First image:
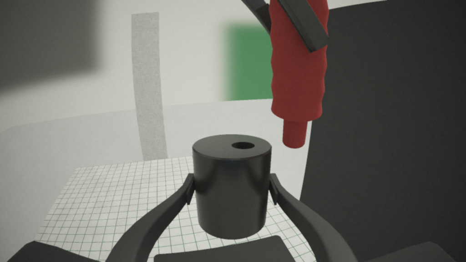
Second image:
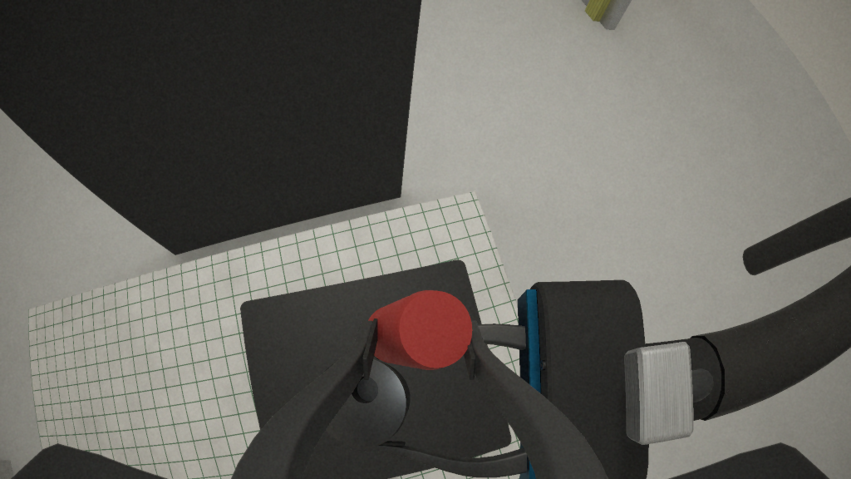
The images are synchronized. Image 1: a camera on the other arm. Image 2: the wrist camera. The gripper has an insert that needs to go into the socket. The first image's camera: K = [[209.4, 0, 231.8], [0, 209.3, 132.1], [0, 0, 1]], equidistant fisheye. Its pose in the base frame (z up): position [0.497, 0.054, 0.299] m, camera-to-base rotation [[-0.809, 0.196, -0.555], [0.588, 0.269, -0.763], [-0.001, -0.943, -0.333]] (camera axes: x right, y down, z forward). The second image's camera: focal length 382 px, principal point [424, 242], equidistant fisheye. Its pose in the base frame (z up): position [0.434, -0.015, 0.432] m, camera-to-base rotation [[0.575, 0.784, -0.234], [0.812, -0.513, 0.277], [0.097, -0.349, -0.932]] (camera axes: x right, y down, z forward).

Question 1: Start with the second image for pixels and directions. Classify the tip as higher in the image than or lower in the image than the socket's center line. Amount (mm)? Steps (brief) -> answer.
Tip at [384, 335], socket at [364, 389]
Gap along the axis ≈ 4.4 mm
Pushed straight in, it lands at [384, 336]
Its miss has a component of 54.0 px toward the top of the picture
Scale that way ≈ 2.17 px/mm
Offset = 54.0 / 2.17 = 24.9 mm
Answer: higher, 24.9 mm

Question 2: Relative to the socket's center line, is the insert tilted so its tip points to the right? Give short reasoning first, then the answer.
Tip at [384, 335]
50 mm back along its center line: [417, 331]
If it were straight, that would be at [370, 316]
The difference has a component of 47.5 px to the right
At about 3.1 px/mm, that's 47.5 / 3.1 = 15.3 mm
Its tail end leans asin(15.3 / 50) = 18° that way, so its tip points to the left
Answer: no

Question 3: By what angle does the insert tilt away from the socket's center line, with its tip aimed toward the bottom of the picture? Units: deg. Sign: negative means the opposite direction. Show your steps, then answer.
Tip at [384, 335]
50 mm back along its center line: [417, 331]
If it were straight, that would be at [370, 316]
The difference has a component of 13.1 px toward the bottom of the picture
At about 3.06 px/mm, that's 13.1 / 3.06 = 4.3 mm
Its tail end leans asin(4.3 / 50) = 5° that way, so its tip points toward the top of the picture
Answer: -5

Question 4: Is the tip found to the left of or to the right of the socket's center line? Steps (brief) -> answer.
Tip at [384, 335], socket at [364, 389]
Gap along the axis ≈ 4.4 mm
Pushed straight in, it lands at [384, 336]
Its miss has a component of 19.4 px to the right
Scale that way ≈ 2.19 px/mm
Offset = 19.4 / 2.19 = 8.9 mm
Answer: right
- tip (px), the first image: [293, 142]
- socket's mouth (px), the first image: [243, 145]
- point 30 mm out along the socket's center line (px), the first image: [243, 88]
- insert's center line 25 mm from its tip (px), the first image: [297, 95]
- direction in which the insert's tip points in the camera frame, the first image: [0.08, 0.84, 0.54]
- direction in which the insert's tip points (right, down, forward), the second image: [-0.32, 0.25, 0.91]
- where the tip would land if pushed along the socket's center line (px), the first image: [292, 150]

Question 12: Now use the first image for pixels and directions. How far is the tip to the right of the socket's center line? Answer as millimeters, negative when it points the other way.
26.1

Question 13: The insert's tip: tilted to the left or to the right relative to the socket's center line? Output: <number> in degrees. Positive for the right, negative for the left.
1

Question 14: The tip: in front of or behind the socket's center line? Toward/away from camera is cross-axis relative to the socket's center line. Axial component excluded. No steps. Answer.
in front

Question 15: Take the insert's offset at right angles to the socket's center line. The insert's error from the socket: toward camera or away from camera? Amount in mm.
Toward camera, 4.0 mm.
